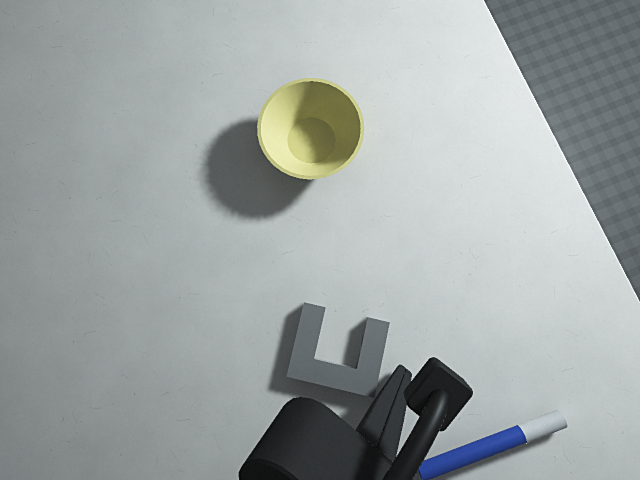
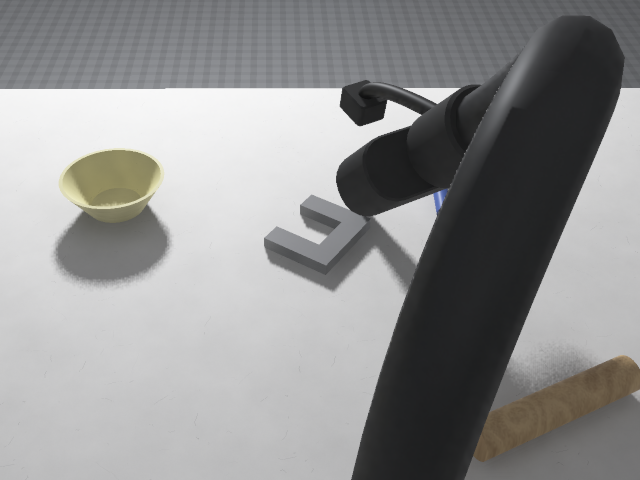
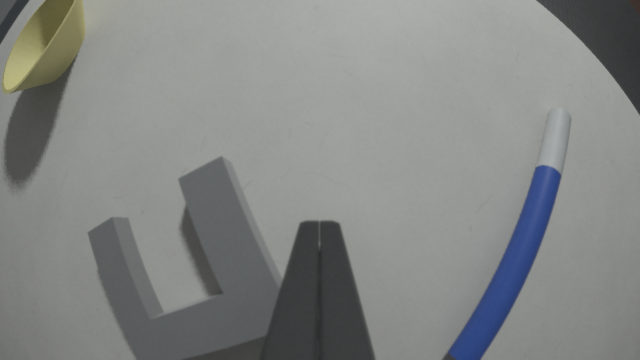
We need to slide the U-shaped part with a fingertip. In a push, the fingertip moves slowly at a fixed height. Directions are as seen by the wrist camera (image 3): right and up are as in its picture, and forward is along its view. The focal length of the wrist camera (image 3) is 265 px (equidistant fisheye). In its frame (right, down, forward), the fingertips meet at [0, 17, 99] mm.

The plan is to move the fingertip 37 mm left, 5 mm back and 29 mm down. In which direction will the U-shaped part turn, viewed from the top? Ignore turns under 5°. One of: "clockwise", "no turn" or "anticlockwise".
clockwise
